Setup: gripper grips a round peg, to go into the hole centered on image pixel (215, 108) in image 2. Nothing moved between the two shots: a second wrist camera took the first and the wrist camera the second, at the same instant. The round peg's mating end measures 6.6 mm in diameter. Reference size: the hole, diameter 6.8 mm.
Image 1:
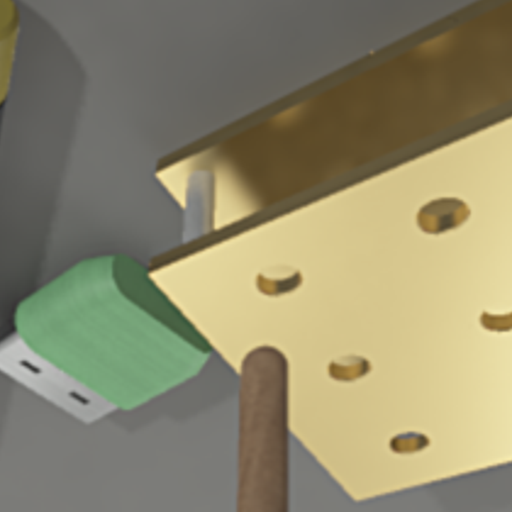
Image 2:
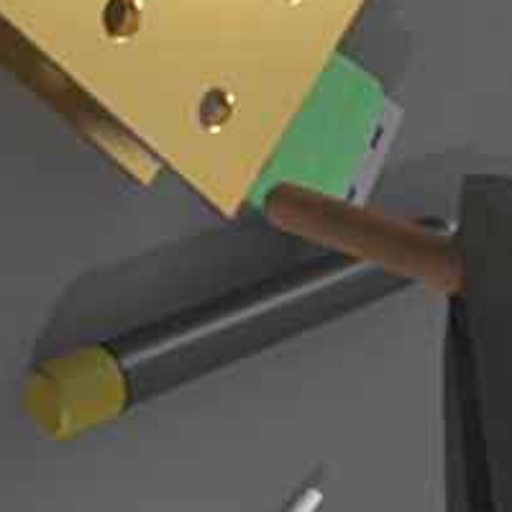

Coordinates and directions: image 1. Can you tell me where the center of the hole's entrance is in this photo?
(278, 281)
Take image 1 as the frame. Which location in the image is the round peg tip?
(264, 351)
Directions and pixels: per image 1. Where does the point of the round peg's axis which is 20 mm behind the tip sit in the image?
(263, 471)
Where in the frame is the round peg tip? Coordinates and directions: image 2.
(269, 199)
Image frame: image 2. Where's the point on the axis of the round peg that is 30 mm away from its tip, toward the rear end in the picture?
(436, 259)
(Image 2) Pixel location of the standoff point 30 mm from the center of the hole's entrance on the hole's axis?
(354, 151)
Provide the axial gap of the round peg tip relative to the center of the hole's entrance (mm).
24.4 mm
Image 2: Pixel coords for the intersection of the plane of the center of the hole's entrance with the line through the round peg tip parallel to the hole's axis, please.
(160, 159)
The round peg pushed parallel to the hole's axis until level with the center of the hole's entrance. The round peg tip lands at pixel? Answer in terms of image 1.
(266, 221)
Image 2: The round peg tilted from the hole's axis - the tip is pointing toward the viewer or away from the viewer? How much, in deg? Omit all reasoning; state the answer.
0°
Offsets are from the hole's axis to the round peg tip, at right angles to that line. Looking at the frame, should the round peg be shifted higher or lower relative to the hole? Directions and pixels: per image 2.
Higher
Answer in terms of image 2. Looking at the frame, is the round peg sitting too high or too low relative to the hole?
Too low
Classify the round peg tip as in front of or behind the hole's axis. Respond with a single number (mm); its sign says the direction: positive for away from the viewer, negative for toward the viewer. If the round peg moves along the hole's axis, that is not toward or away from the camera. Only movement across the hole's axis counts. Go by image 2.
-8.0
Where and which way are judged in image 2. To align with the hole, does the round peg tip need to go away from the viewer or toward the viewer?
Away
